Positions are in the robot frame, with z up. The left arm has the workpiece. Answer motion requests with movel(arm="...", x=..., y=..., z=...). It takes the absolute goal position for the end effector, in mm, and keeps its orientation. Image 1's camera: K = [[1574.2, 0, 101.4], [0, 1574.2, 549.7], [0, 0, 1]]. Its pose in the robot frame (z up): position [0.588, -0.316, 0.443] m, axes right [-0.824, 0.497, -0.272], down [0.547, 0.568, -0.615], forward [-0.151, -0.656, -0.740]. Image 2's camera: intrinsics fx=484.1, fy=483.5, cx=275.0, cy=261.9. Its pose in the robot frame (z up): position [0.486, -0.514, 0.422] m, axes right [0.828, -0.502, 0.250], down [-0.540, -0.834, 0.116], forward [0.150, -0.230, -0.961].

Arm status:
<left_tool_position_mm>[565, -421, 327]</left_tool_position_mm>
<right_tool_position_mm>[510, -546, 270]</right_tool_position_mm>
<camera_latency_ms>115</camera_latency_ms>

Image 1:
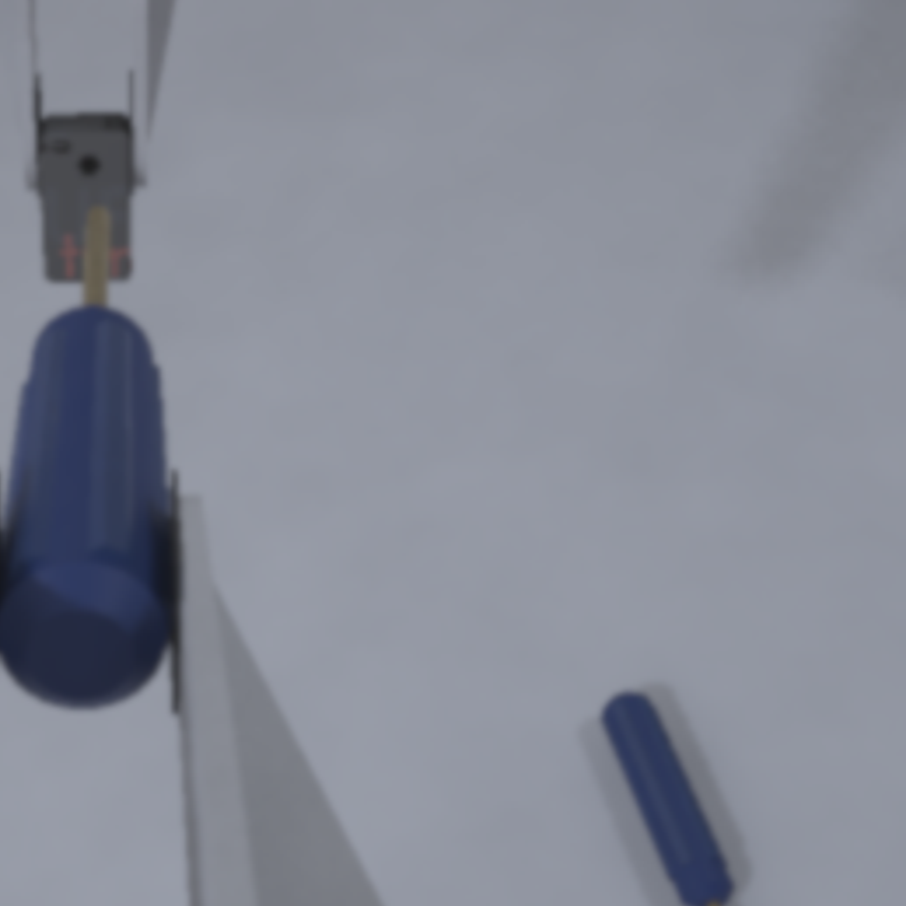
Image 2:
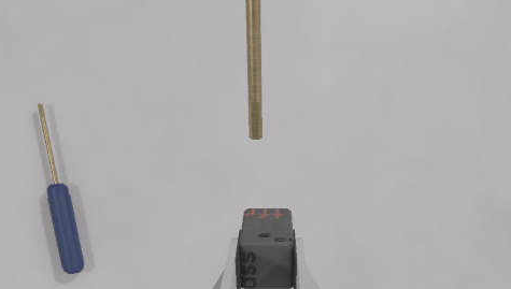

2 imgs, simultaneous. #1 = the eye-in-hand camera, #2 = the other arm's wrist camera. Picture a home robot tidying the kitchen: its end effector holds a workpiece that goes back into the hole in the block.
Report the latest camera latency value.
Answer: 115 ms
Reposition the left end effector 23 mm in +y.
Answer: movel(arm="left", x=565, y=-398, z=327)
